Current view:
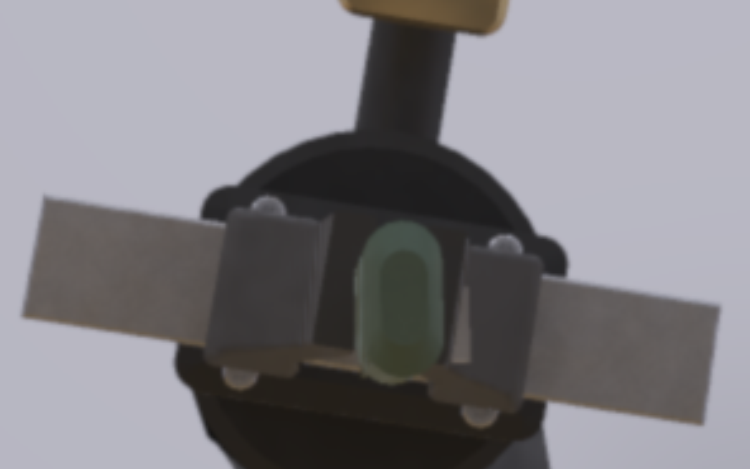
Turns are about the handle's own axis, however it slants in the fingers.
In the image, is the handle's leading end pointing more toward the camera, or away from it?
Toward

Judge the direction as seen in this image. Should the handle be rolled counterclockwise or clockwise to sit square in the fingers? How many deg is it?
11° clockwise

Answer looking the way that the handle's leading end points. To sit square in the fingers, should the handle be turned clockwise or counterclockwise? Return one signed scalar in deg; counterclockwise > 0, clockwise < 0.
11
